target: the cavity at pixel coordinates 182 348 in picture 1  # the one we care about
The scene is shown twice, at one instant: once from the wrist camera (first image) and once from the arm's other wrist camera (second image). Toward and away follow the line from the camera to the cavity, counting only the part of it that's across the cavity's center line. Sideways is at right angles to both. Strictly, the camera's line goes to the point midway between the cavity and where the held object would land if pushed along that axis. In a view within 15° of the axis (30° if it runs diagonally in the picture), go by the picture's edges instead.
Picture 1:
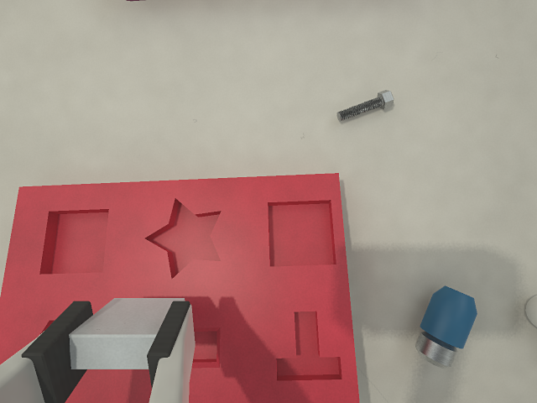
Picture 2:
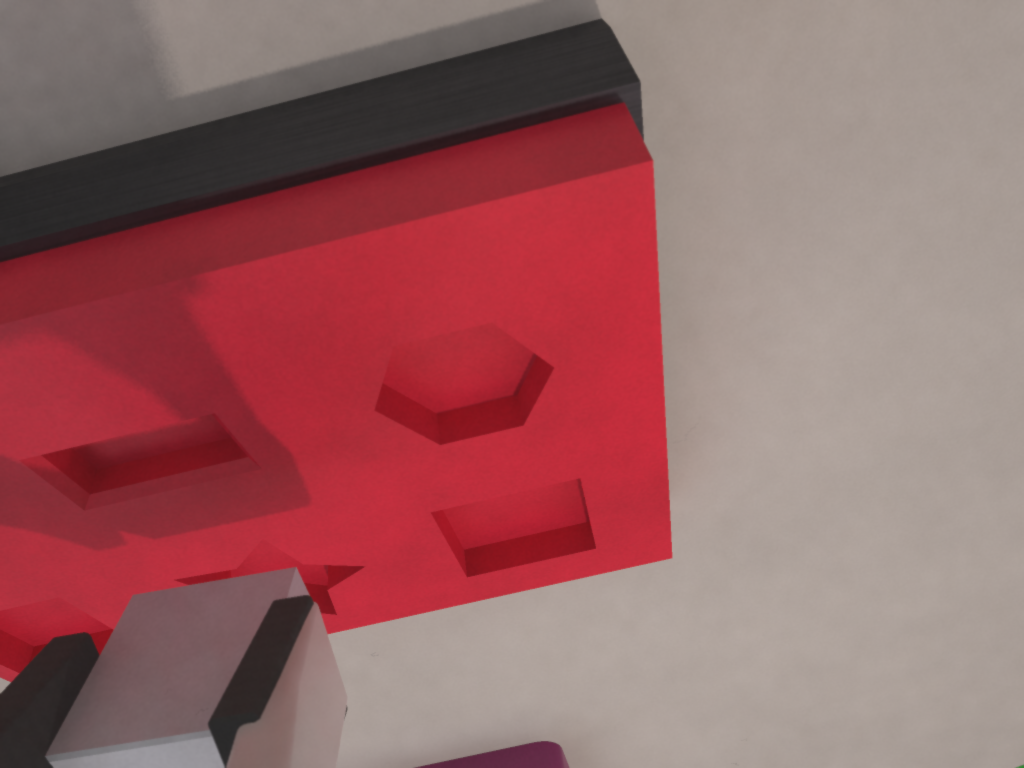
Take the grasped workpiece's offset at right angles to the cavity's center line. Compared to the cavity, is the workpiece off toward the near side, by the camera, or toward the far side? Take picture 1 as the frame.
Toward the far side, 0.7 mm.
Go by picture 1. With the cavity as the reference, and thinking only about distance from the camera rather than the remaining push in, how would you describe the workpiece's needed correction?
Closer to the camera
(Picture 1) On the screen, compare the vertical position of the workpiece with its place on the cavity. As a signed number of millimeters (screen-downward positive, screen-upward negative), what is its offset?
-21.2 mm
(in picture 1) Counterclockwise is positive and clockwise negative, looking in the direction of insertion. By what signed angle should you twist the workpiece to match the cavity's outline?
+2°
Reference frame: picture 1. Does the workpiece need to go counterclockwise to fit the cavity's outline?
Yes
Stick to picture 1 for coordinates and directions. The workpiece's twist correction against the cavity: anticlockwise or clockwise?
The twist correction is anticlockwise.
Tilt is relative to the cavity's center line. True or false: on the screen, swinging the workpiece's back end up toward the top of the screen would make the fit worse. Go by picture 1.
False
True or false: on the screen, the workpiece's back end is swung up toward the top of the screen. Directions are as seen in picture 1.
False
